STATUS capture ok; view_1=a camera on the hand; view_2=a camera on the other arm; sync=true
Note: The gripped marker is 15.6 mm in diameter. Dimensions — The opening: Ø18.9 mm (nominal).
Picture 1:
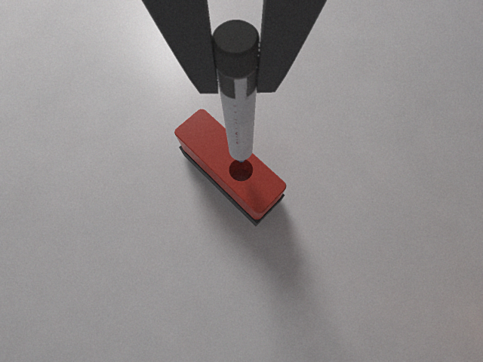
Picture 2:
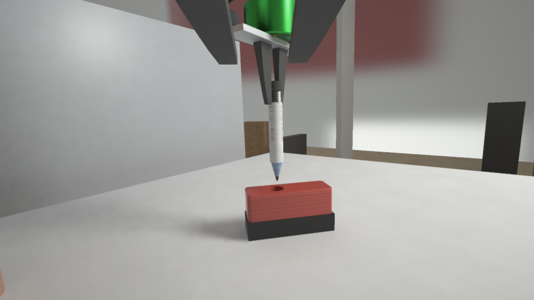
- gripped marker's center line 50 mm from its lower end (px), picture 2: [276, 137]
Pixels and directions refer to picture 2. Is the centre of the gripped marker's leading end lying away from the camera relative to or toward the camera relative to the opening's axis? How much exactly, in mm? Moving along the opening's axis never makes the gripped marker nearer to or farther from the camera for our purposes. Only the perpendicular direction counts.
toward, 1.7 mm
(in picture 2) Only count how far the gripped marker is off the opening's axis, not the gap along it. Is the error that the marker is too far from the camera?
No
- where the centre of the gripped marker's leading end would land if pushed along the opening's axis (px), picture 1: [241, 166]
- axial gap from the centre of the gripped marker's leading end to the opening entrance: 9.8 mm
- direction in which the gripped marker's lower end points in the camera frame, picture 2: [0.03, 0.99, 0.15]
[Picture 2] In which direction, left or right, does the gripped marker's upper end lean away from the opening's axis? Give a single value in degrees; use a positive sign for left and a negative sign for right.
0
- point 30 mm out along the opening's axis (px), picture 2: [274, 163]
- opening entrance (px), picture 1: [241, 169]
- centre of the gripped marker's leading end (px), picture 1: [241, 162]
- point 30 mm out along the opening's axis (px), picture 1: [240, 154]
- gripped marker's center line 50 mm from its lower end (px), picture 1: [239, 129]
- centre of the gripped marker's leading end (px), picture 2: [277, 180]
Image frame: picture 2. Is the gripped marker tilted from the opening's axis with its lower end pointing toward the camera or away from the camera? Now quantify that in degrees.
0°
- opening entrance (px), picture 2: [275, 188]
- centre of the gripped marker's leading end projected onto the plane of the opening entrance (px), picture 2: [277, 188]
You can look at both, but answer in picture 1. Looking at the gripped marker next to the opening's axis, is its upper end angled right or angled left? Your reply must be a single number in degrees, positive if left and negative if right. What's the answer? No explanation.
1
